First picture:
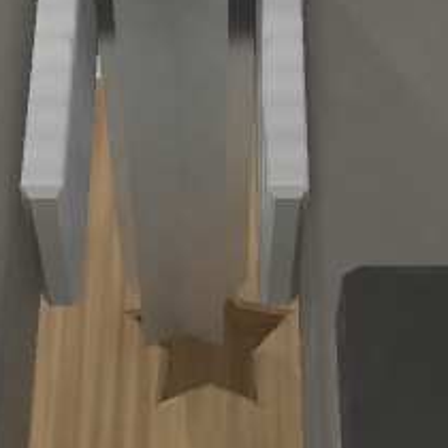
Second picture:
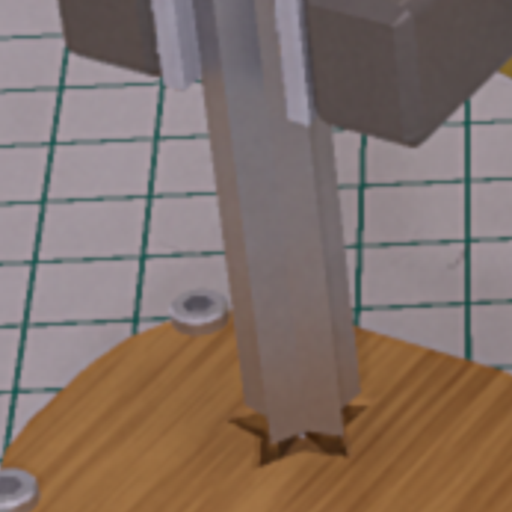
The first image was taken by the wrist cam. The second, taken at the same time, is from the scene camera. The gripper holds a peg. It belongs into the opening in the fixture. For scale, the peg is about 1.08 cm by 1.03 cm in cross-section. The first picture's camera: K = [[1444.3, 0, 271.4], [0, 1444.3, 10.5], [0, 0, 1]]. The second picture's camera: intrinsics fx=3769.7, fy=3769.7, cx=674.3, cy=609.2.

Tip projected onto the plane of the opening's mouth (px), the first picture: (185, 315)
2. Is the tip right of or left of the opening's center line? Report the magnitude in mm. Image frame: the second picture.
Right, 1 mm
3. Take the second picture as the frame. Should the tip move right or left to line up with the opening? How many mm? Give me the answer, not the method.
Left, 1 mm
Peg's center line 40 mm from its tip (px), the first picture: (175, 26)
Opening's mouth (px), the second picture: (299, 422)
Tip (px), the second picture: (304, 413)
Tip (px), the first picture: (184, 300)
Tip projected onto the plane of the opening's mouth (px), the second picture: (307, 440)
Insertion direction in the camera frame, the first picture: [-0.04, 0.59, 0.80]
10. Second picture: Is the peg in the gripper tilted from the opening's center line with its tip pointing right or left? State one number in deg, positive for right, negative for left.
0
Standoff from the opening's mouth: 3 mm
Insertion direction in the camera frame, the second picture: [0.03, 0.77, 0.64]
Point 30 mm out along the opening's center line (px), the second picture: (267, 152)
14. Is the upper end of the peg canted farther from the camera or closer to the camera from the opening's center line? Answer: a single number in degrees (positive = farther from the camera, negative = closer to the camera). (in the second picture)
-1
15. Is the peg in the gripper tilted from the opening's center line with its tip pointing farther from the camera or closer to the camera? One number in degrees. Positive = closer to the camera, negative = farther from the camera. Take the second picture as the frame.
-1
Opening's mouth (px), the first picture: (210, 337)
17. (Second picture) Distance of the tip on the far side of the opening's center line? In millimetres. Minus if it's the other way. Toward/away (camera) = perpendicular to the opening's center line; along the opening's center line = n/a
-3
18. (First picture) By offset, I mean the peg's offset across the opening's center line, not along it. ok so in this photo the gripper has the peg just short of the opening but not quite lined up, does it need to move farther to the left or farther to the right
farther to the right
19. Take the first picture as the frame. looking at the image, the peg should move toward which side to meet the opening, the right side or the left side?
the right side
